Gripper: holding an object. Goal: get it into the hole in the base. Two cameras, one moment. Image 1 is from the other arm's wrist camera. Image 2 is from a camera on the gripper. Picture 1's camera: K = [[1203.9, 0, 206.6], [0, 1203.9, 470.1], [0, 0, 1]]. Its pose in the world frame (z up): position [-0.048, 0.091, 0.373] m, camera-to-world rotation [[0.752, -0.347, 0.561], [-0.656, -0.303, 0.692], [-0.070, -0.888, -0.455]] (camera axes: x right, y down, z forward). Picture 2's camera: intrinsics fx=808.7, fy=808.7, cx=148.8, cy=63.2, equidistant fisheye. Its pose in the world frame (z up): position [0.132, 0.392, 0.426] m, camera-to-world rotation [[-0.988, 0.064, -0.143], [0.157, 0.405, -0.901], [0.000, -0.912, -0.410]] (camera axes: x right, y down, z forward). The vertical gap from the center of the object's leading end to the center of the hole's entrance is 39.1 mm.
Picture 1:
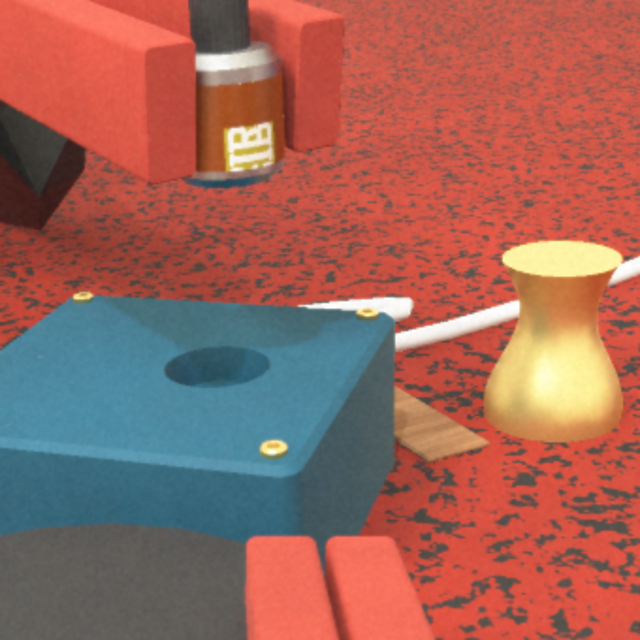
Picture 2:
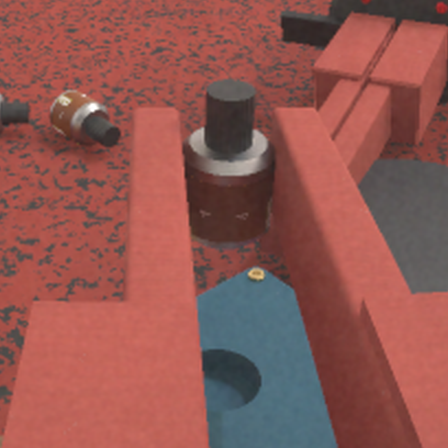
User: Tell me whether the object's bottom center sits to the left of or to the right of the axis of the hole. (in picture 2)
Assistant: Left

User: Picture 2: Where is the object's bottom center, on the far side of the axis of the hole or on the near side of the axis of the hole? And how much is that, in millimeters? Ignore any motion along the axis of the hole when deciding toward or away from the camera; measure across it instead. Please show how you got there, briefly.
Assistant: Picture 2: bottom at (223, 227), hole at (217, 379)
Picture 1: bottom at (229, 176), hole at (217, 366)
Let g be the gap along the axis, d the offset away from picture 2's camera, and s the offset to the right in picture 2
s ≈ -1.0 mm
In picture 2 it looks 33.4 mm out along the axis: 0.69 g + 0.72 d = 33.4
In picture 1 it looks 33.3 mm out along the axis: 0.93 g - 0.34 d - 0.16 s = 33.3
Solving: g = 38.9 mm, d = 9.1 mm
So: Far side, 9.1 mm
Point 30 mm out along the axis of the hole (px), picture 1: (206, 217)
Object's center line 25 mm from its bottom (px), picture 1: (220, 28)
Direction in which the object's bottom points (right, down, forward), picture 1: [0.07, 0.89, 0.46]
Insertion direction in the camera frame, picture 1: [0.07, 0.89, 0.46]
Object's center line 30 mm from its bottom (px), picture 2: (230, 106)
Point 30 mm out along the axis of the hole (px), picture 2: (224, 285)
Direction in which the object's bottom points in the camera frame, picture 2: [0.00, 0.91, 0.41]
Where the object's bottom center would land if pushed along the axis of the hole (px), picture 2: (215, 353)
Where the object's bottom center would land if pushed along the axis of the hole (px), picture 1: (241, 379)

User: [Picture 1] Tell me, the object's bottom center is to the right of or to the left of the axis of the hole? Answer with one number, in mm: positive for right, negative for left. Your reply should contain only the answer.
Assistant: 4.7

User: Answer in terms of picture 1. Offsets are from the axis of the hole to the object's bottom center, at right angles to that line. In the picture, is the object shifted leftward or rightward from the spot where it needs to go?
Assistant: It's shifted rightward.
